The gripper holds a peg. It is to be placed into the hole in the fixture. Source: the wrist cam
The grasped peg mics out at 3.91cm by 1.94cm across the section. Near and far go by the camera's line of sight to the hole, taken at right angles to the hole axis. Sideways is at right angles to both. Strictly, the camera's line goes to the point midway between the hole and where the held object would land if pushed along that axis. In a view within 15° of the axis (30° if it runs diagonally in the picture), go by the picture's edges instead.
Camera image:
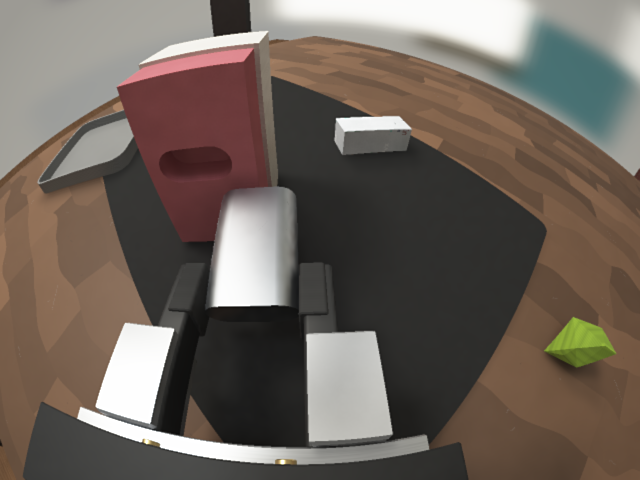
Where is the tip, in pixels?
(259, 200)

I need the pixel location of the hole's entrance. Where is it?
(194, 165)

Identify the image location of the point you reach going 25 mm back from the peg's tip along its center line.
(255, 240)

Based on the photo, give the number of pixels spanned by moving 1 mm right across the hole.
1.9

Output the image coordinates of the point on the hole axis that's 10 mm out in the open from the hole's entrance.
(188, 177)

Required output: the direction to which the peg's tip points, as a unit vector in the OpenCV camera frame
[-0.08, -0.82, 0.57]

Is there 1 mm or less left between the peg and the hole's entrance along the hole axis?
No

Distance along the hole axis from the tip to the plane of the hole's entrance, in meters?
0.006 m

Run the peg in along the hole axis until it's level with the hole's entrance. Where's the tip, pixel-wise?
(260, 193)

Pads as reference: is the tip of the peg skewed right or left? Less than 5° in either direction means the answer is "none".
none

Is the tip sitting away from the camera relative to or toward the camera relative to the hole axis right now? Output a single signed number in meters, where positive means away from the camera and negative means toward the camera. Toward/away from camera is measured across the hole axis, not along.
+0.007

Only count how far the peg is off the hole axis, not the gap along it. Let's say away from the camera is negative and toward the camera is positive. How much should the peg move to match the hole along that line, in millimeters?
+7 mm

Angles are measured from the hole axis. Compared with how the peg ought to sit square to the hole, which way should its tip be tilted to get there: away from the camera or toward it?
Away from the camera

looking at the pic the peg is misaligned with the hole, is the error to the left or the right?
to the right

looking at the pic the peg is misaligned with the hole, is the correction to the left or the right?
to the left

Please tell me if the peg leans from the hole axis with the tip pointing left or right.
Left

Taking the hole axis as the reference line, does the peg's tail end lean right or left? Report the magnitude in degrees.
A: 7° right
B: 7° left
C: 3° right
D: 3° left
C
